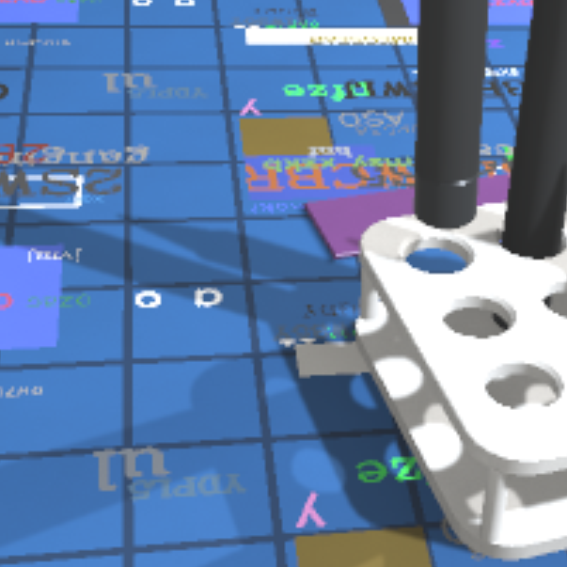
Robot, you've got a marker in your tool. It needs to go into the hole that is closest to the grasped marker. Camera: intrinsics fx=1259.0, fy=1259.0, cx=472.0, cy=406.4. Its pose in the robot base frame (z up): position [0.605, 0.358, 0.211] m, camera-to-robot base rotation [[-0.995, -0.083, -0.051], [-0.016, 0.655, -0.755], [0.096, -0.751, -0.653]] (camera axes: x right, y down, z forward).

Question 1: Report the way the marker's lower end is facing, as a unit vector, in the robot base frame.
[-0.05, 0.04, -1.00]
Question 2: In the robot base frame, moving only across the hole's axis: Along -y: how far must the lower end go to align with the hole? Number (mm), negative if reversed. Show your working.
Move right ≈ -1.0 mm, along [-1.00, 0.02, 0.00]
Move farther from the camera ≈ 0.8 mm, along [-0.02, -1.00, 0.00]
y: -1.0 × 0.02 + 0.8 × -1.0 = -0.8 mm
=> +0.8
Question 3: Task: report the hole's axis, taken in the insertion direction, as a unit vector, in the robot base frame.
[0.00, 0.00, -1.00]
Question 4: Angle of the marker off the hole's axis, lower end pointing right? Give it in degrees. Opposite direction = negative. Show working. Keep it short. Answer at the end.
Lower end at [444, 215]
50 mm back along its center line: [453, 18]
If it were straight, that would be at [463, 23]
The difference has a component of 10.5 px left
At about 4.51 px/mm, that's 10.5 / 4.51 = 2.3 mm
Its tail end leans asin(2.3 / 50) = 3° that way, so its lower end points right
=> +3
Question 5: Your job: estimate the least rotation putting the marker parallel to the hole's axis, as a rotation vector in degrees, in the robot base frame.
[-2, -3, 0]
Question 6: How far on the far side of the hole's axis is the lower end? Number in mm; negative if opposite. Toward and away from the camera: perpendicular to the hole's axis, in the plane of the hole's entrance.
-0.8
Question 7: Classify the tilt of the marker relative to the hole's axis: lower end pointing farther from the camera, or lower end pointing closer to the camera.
closer
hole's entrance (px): [437, 252]
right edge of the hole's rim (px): [470, 255]
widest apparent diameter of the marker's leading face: 54 px
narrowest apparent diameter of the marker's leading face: 28 px
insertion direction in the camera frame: [-0.10, 0.75, 0.65]
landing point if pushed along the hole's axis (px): [441, 254]
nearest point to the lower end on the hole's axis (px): [440, 213]
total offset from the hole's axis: 1.3 mm
